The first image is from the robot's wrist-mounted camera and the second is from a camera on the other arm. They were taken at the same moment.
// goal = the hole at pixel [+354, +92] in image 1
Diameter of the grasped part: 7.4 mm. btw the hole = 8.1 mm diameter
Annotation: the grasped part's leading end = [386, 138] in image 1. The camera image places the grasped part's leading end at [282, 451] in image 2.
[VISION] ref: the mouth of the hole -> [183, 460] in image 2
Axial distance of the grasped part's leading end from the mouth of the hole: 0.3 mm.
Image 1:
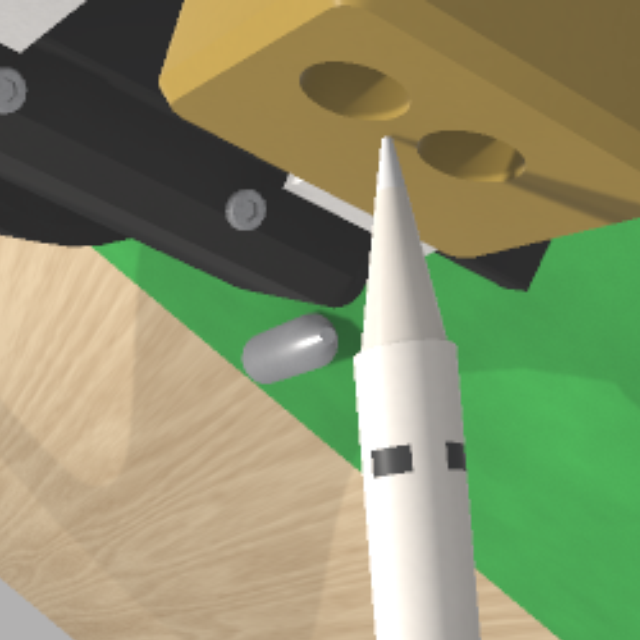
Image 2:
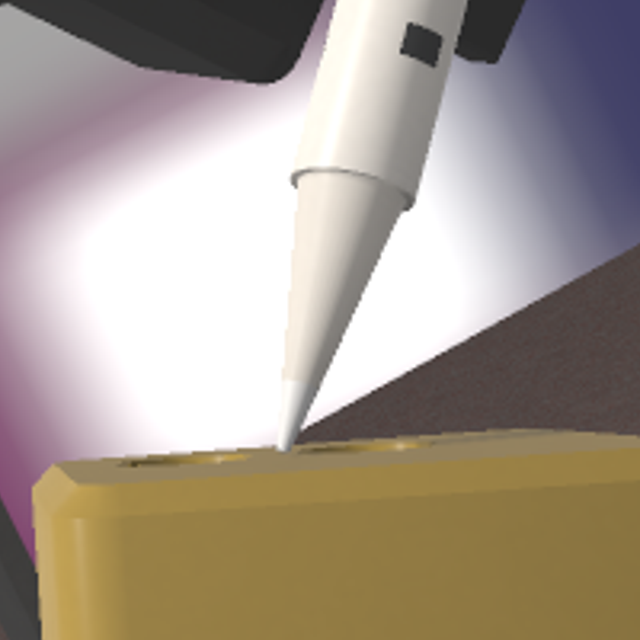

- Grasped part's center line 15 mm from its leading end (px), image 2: [346, 210]
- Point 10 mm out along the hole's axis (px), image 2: [172, 294]
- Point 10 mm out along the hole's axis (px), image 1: [312, 225]
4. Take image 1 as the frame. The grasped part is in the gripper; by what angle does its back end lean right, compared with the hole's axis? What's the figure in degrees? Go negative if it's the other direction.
22
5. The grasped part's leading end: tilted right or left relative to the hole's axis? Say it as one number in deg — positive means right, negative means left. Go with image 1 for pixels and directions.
-22
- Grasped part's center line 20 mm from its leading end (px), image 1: [408, 403]
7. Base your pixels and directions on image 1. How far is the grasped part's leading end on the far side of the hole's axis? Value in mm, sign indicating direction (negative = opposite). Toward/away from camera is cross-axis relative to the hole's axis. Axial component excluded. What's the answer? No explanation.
5
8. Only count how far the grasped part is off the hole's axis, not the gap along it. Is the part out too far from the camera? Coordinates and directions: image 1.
Yes
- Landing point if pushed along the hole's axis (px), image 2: [283, 456]
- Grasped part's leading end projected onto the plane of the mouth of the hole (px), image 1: [388, 134]
